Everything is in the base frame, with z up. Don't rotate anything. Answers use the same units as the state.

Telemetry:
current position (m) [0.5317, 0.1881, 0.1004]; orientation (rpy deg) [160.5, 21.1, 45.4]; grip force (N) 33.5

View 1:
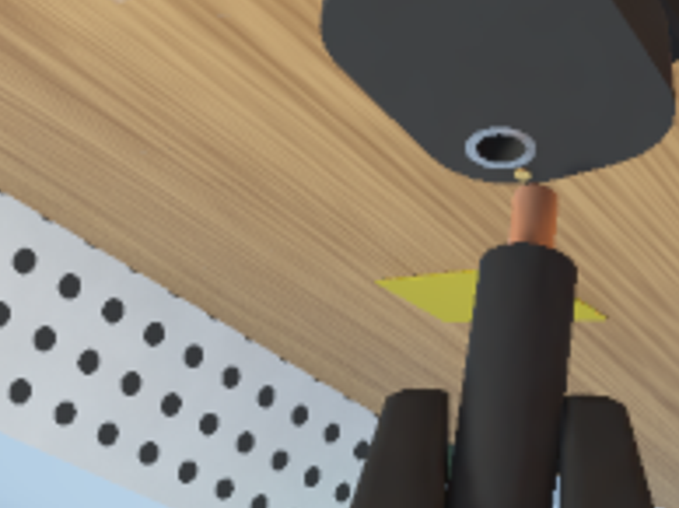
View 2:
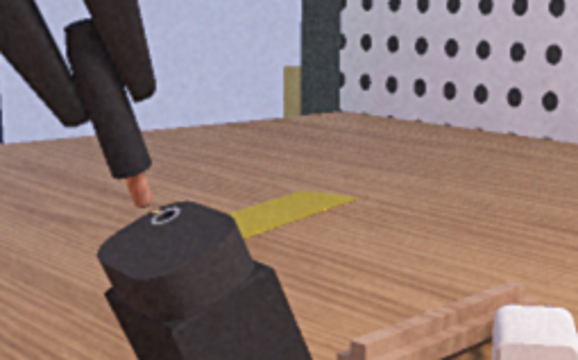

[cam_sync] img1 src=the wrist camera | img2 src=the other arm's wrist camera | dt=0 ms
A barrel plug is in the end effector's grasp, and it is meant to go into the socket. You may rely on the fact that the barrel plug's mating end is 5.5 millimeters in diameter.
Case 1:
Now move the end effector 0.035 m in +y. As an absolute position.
[0.5317, 0.2231, 0.1004]
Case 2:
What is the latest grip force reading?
33.5 N
